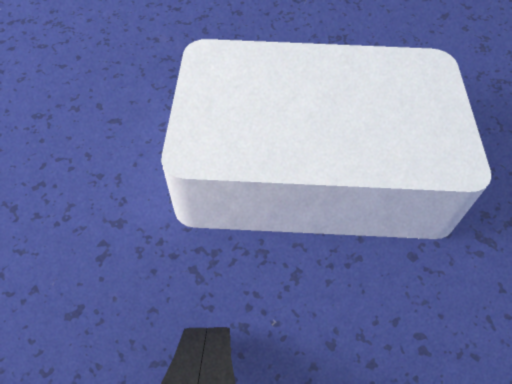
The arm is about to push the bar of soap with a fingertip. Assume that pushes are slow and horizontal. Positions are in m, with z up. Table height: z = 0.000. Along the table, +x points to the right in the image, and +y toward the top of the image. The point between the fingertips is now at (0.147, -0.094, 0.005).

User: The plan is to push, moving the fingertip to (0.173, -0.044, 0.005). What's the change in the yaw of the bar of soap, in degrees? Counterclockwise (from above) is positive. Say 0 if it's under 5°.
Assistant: 0

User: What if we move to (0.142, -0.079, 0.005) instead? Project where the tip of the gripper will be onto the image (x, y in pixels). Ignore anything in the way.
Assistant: (190, 278)
